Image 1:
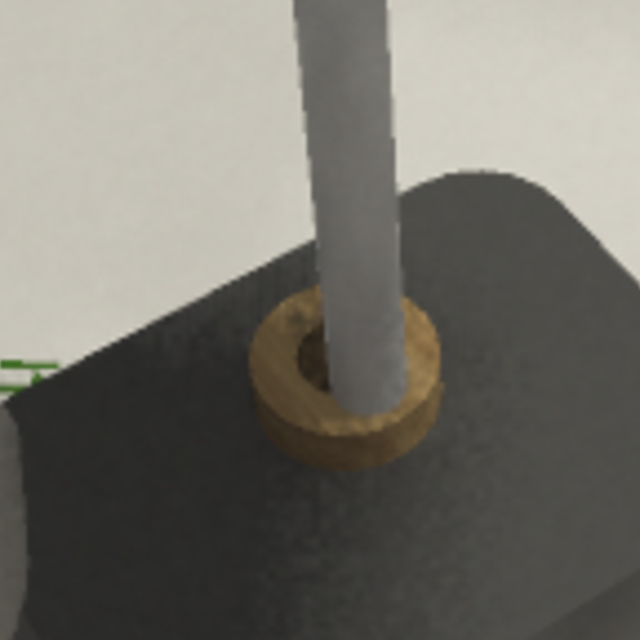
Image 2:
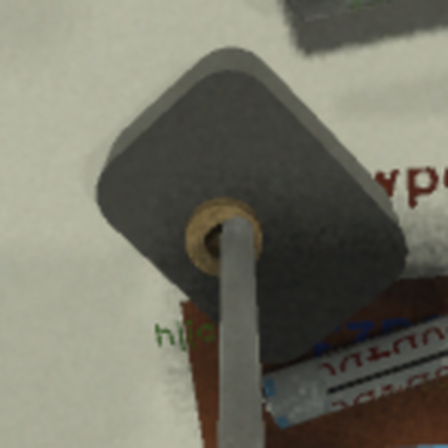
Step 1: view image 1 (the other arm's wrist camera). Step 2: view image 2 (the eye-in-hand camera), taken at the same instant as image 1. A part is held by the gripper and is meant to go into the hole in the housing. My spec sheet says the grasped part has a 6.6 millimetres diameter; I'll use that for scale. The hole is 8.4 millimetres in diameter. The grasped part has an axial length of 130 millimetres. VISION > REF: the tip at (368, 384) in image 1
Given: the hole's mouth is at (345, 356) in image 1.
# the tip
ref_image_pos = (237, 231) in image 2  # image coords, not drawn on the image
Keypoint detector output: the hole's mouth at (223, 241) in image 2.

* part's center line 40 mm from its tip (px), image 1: (344, 61)
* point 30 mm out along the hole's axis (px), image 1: (328, 120)
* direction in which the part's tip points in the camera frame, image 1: [0.01, 0.61, 0.79]
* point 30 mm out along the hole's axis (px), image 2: (221, 297)
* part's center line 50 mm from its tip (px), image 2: (239, 332)
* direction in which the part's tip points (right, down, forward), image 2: [-0.01, -0.58, 0.82]
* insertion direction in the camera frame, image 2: [0.00, -0.57, 0.82]
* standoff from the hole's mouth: 0.2 mm
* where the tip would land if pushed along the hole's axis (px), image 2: (237, 230)
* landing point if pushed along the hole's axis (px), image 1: (368, 386)
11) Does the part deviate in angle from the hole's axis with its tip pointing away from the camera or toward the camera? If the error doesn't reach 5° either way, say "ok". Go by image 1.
ok
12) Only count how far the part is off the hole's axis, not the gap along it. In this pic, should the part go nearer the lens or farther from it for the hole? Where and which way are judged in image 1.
Farther
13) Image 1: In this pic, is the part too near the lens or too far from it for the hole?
Too near
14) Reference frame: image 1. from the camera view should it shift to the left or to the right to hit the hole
to the left
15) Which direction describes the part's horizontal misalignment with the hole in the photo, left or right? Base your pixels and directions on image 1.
Right
